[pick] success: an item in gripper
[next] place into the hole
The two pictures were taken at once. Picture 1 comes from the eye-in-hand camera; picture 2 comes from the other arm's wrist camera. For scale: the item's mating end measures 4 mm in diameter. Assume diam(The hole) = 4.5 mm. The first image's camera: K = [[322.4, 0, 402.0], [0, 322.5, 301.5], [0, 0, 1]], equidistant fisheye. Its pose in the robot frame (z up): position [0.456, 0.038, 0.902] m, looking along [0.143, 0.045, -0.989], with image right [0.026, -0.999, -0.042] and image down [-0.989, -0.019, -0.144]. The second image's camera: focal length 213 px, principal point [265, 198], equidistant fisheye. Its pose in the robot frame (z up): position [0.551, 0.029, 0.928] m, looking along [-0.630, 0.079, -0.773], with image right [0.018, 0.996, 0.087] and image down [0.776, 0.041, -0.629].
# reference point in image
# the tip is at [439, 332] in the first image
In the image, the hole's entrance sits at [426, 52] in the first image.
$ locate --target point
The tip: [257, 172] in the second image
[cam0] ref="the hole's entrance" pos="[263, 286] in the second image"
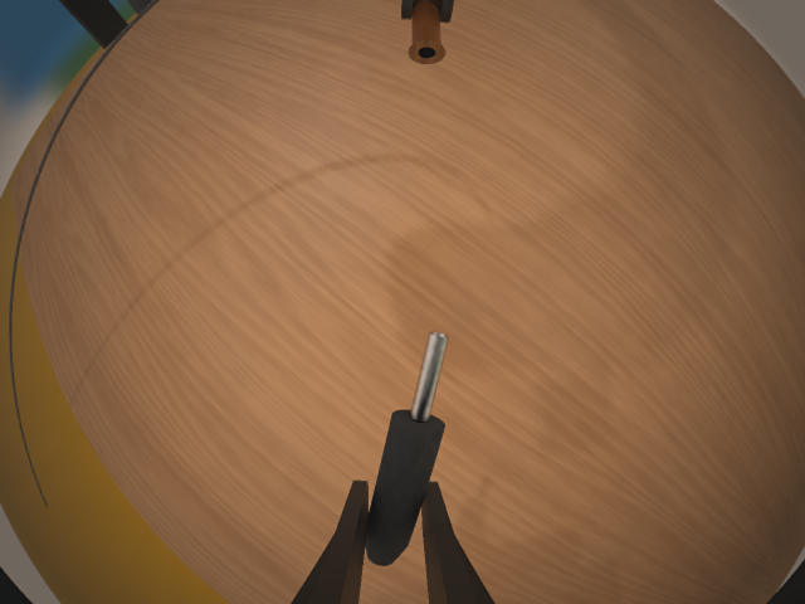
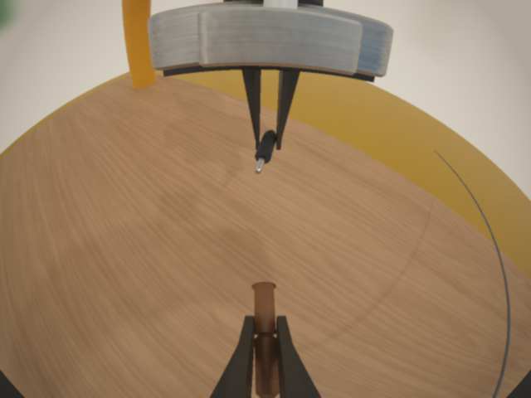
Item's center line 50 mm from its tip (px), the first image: [387, 536]
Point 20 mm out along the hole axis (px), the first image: [427, 111]
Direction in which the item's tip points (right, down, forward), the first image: [0.21, -0.98, -0.02]
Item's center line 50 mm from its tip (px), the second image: [269, 137]
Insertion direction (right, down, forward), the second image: [0.03, 0.68, -0.73]
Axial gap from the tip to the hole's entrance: 69 mm
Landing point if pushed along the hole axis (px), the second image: [258, 282]
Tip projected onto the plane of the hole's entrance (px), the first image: [436, 43]
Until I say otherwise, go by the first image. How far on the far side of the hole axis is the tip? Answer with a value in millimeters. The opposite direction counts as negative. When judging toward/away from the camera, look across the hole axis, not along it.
-4
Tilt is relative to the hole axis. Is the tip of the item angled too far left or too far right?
Too far right
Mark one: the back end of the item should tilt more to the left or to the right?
right
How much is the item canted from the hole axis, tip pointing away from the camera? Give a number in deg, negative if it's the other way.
0
